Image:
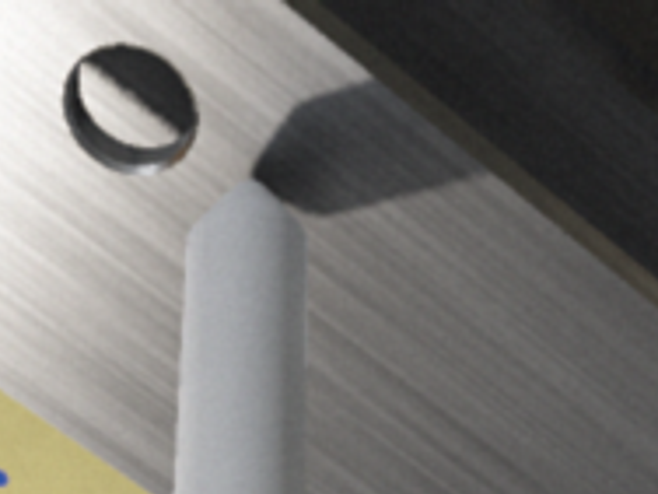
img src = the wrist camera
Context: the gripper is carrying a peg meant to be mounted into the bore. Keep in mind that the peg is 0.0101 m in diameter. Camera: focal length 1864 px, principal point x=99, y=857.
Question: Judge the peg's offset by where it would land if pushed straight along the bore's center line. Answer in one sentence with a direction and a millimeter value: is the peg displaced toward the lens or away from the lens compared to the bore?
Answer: It is displaced 1.0 mm away from the lens.
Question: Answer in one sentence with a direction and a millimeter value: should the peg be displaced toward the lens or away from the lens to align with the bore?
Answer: It should be displaced 1.0 mm toward the lens.
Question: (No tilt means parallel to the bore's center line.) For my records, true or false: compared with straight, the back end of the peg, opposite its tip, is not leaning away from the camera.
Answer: False
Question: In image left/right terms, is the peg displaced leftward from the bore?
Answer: No
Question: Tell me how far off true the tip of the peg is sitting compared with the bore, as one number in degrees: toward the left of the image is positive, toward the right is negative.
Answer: 15°
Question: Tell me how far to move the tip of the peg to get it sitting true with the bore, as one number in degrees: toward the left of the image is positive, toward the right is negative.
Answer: -15°
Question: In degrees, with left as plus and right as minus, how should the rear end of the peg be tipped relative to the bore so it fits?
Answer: +15°
